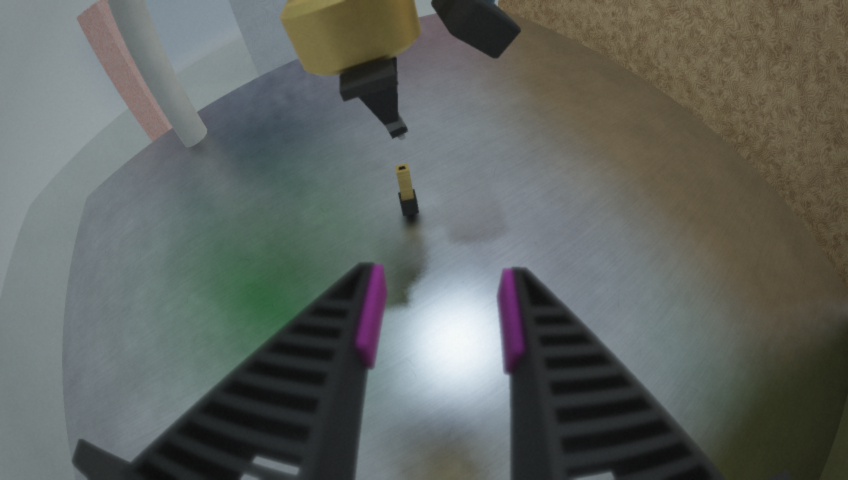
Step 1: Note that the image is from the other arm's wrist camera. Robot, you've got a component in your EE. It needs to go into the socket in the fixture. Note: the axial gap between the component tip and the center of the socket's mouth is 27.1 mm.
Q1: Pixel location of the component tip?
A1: (403, 138)

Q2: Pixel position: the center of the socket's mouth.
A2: (402, 167)

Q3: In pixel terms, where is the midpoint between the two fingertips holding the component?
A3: (389, 115)

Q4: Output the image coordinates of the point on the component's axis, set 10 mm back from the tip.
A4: (396, 127)

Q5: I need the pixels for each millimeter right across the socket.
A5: 1.3

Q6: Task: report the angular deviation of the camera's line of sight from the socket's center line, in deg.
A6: 46 degrees

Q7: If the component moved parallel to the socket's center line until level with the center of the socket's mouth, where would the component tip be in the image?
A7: (407, 166)

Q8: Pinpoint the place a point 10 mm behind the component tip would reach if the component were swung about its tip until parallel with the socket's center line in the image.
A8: (401, 127)

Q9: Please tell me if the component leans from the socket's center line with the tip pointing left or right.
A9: Right

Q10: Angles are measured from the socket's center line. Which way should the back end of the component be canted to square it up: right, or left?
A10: It should be canted right.

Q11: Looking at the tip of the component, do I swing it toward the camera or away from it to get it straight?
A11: Away

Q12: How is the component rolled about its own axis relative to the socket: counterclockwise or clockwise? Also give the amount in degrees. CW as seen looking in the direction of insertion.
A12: Hard to tell from this view: probably between 24 degrees clockwise and 28 degrees counterclockwise. I'd look again from closer, or from another side.

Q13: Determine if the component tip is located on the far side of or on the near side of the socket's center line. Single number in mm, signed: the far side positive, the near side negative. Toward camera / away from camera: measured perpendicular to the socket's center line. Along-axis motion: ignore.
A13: 0

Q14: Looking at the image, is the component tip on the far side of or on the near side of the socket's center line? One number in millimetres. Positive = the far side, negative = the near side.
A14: 0
